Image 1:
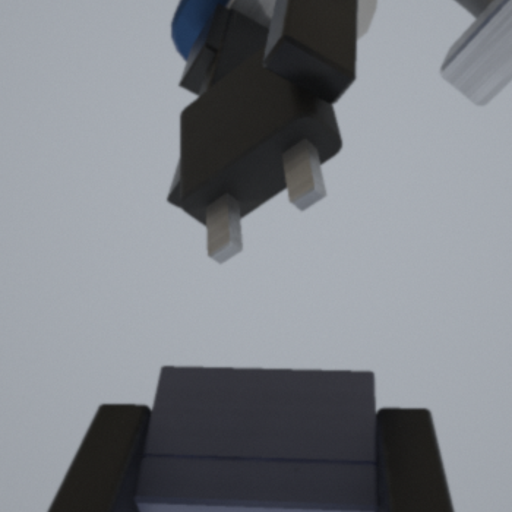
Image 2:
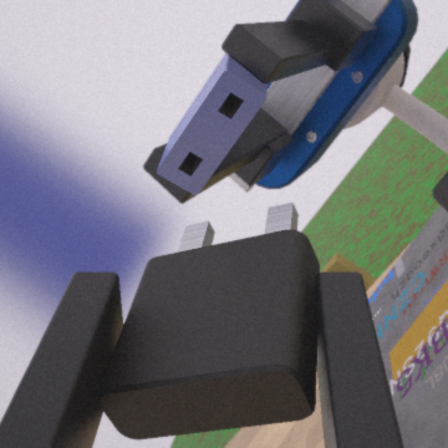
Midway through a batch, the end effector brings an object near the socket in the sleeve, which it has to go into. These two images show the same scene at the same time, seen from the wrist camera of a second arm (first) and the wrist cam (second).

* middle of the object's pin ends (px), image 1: (265, 228)
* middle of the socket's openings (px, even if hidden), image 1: (268, 389)
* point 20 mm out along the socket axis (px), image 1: (276, 301)
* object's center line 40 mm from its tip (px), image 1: (251, 109)
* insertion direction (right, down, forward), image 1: [-0.05, 0.69, -0.72]
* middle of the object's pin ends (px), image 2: (241, 218)
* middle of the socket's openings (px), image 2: (210, 135)
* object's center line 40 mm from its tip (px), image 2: (211, 364)
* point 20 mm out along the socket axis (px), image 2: (202, 169)
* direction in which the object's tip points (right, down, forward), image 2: [0.11, -0.46, 0.88]
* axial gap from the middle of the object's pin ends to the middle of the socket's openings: 28.0 mm
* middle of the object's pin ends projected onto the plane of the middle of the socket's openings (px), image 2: (246, 164)
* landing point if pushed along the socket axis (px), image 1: (252, 347)
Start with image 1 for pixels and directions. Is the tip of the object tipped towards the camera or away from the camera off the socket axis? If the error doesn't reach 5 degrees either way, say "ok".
ok
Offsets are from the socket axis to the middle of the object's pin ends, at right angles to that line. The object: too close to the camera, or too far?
Too close
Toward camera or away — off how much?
13.2 mm toward the camera.
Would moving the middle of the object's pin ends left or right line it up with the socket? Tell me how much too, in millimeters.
right, 3.6 mm
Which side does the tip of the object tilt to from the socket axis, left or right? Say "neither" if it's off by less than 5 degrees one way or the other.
right
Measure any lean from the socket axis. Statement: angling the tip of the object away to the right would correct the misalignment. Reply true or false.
false
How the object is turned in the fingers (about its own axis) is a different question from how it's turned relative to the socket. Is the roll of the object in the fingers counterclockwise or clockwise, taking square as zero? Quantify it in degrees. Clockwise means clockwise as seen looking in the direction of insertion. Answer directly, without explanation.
counterclockwise, 20 degrees
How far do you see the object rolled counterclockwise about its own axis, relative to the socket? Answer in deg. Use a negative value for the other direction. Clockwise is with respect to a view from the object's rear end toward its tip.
-37
